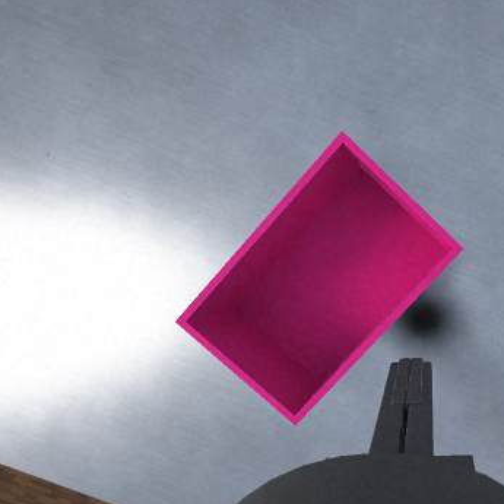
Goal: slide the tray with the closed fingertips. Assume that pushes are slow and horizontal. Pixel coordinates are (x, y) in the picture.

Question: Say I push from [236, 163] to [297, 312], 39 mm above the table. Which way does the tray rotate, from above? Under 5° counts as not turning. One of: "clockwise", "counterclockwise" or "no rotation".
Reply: counterclockwise
